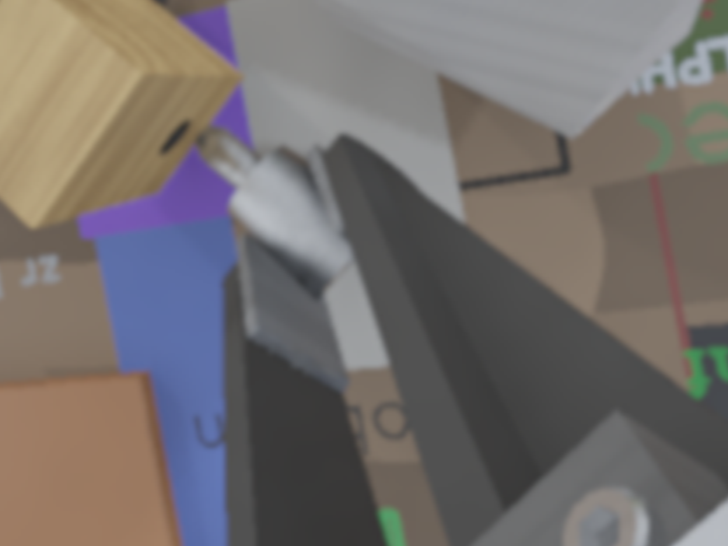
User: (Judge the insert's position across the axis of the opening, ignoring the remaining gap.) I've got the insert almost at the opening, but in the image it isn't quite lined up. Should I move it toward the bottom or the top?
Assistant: bottom

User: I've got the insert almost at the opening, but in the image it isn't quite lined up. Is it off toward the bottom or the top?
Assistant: top

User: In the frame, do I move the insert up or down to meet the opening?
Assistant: down
